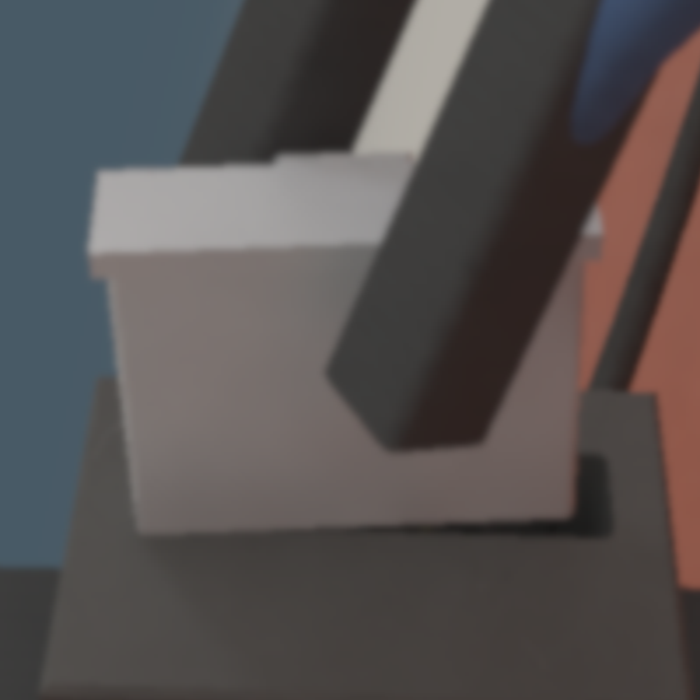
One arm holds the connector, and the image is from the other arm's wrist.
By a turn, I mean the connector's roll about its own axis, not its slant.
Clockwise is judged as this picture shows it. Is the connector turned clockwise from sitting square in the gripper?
Yes

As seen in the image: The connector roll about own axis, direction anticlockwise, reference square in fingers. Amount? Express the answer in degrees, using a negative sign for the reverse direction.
-30

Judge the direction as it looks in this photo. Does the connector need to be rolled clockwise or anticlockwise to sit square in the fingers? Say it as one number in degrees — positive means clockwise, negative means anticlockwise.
-30

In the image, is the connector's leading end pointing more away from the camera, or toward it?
Away
